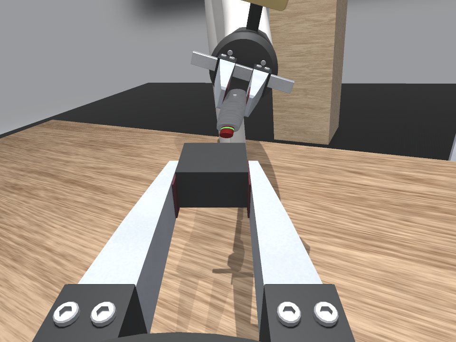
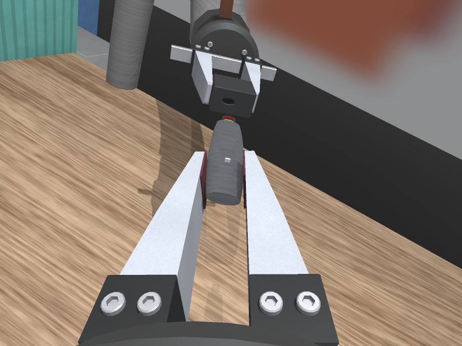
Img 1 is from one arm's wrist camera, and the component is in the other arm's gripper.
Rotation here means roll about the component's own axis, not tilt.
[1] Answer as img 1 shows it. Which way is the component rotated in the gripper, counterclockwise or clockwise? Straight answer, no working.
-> Counterclockwise
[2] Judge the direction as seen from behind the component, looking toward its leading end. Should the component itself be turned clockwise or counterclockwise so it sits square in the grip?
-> Counterclockwise
